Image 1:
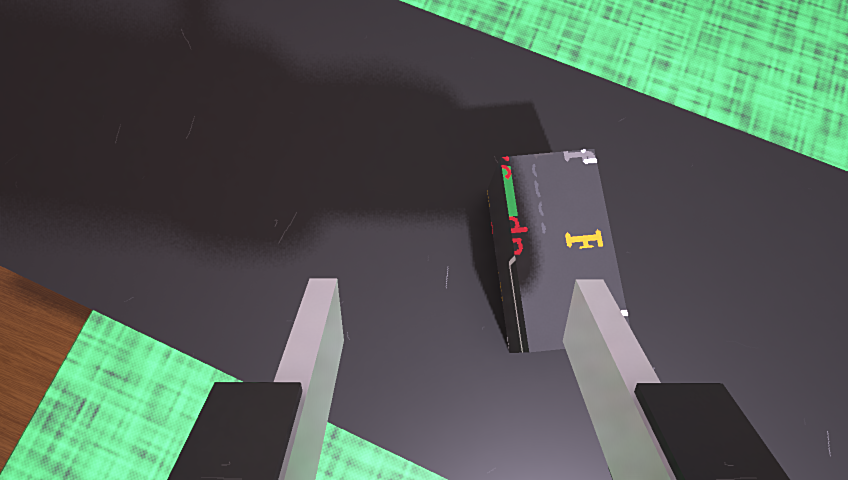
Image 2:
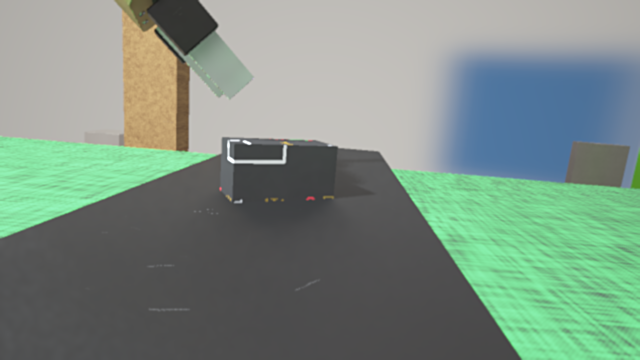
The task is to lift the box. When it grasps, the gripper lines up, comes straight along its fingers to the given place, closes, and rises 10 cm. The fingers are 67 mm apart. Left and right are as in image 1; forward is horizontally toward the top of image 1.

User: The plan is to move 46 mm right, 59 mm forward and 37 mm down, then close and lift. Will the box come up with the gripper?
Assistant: Yes
